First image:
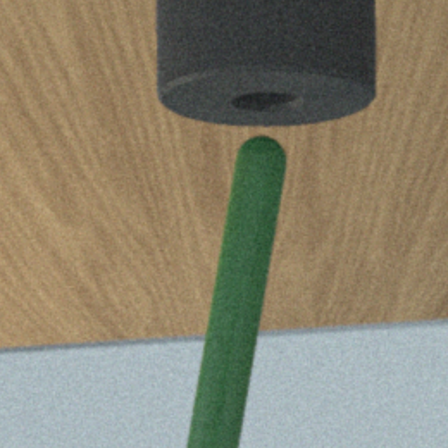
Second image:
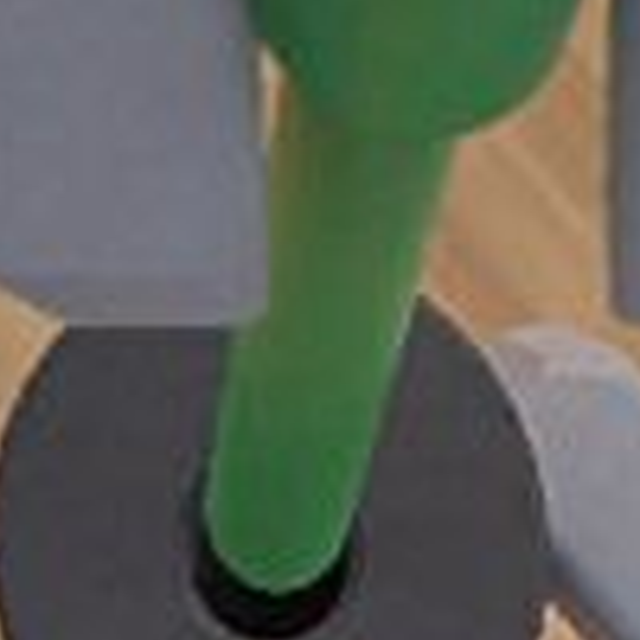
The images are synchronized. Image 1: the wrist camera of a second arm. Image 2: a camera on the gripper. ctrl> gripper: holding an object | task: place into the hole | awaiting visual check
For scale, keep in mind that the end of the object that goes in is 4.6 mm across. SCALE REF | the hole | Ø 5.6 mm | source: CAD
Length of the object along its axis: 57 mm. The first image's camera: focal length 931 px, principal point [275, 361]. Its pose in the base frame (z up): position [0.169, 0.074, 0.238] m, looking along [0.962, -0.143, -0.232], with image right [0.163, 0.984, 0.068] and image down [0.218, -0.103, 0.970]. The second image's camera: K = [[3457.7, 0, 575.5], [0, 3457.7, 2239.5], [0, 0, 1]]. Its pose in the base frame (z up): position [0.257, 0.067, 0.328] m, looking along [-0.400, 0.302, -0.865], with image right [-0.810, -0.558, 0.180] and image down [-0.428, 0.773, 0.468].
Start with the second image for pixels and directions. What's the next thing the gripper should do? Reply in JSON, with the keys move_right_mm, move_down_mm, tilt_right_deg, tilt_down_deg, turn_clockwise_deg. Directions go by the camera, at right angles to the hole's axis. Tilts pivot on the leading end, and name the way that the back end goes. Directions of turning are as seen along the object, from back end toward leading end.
{"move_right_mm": -0.3, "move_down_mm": 0.0, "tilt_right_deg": -7, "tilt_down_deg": 7, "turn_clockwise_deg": 0}
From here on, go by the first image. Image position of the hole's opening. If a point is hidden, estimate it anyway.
[267, 102]
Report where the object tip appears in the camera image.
[265, 136]
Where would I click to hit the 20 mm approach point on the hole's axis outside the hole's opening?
[269, 327]
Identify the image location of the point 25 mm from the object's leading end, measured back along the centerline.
[218, 414]
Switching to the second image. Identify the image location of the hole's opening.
[267, 552]
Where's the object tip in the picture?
[271, 535]
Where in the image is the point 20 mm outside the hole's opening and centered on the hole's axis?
[232, 421]
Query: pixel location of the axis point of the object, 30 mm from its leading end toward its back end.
[364, 142]
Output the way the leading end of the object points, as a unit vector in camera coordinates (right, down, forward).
[-0.16, -0.15, 0.97]
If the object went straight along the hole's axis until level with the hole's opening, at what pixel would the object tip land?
[275, 553]
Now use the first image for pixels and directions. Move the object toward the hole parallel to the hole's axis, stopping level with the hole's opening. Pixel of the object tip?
[265, 101]
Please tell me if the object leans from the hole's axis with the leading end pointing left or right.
right
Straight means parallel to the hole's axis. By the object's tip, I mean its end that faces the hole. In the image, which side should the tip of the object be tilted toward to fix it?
Left
